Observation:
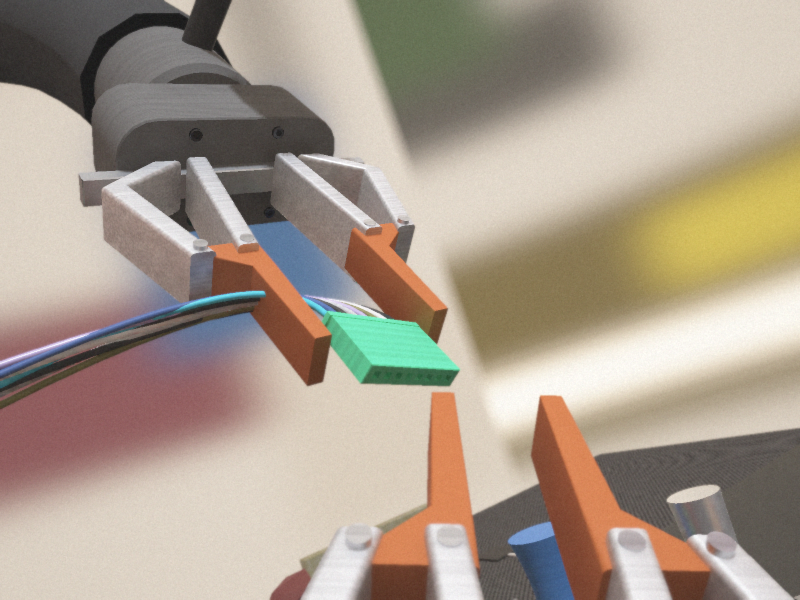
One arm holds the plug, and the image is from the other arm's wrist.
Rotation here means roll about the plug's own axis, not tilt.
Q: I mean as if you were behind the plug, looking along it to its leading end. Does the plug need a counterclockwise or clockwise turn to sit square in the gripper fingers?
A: clockwise
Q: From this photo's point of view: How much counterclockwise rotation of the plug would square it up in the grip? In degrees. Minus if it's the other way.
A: 20
